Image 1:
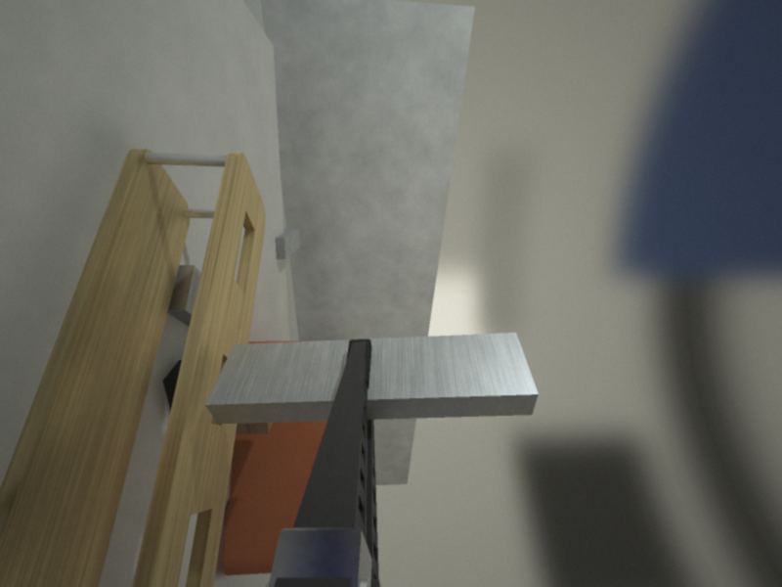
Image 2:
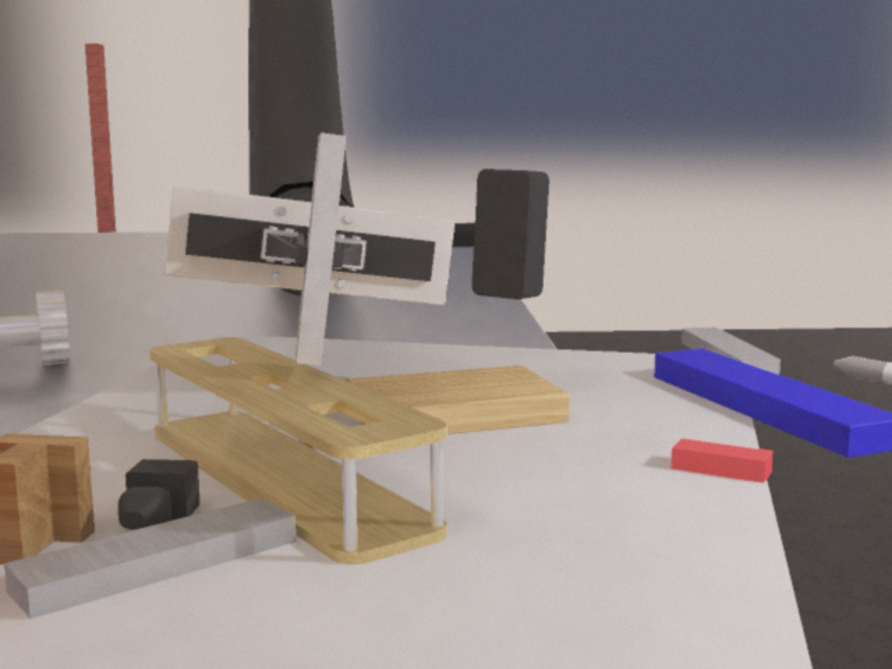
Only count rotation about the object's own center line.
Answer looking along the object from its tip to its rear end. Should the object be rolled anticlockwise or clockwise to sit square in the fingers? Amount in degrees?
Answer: 0°
